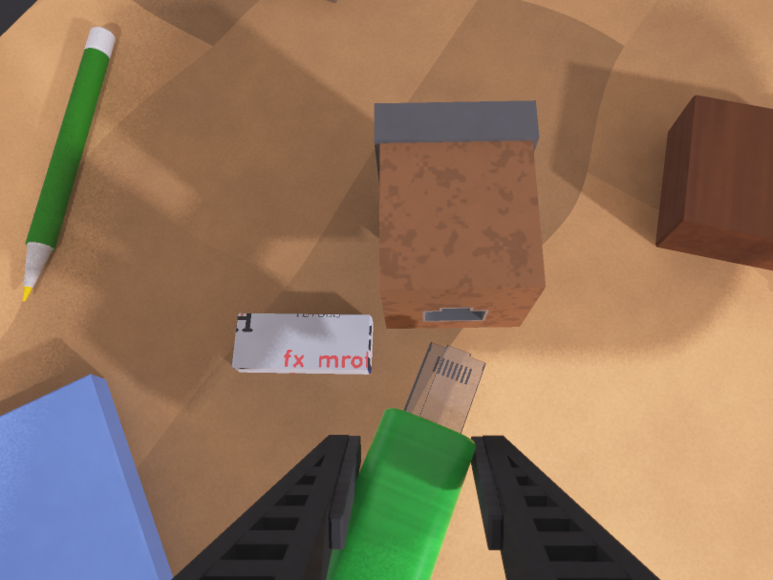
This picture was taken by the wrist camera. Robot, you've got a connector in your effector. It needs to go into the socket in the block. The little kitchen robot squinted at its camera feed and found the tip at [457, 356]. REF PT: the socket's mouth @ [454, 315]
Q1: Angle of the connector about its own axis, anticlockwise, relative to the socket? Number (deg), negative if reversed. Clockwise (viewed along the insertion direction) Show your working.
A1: Across its tip, its midline runs from [430, 345] to [484, 366]
Matched to the socket, that would run from [430, 345] to [484, 366]
So it's rolled about 0°
Answer: 0
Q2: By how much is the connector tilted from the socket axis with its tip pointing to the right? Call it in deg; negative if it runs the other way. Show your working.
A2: Tip at [457, 356]
30 mm back along its center line: [401, 504]
If it were straight, that would be at [463, 516]
The difference has a component of 60.7 px to the left
At about 5.42 px/mm, that's 60.7 / 5.42 = 11.2 mm
Its tail end leans asin(11.2 / 30) = 22° that way, so its tip points to the right
Answer: 22
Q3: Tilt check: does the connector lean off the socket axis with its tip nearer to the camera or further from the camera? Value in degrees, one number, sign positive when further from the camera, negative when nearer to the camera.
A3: 5
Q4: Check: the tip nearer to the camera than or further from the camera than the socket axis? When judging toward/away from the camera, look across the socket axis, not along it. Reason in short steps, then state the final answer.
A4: Tip at [457, 356], socket at [454, 315]
Gap along the axis ≈ 8.9 mm
Pushed straight in, it lands at [455, 313]
Its miss has a component of 2.4 px nearer to the camera
Scale that way ≈ 1.28 px/mm
Offset = 2.4 / 1.28 = 1.9 mm
Answer: nearer
